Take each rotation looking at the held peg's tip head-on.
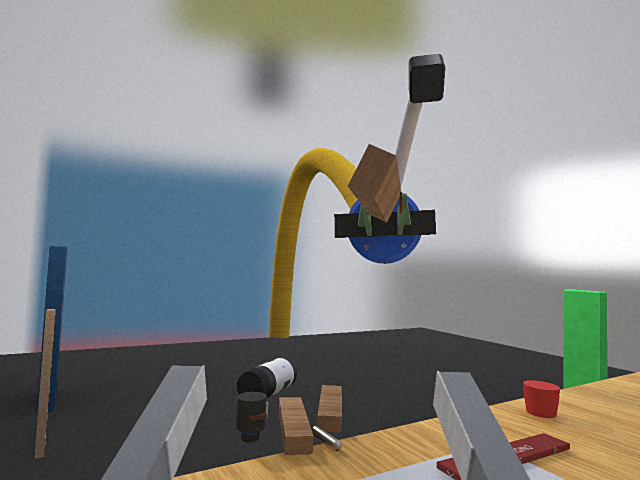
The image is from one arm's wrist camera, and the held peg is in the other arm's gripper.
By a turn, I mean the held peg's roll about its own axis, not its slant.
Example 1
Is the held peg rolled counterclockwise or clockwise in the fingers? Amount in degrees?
clockwise, 28.8 deg
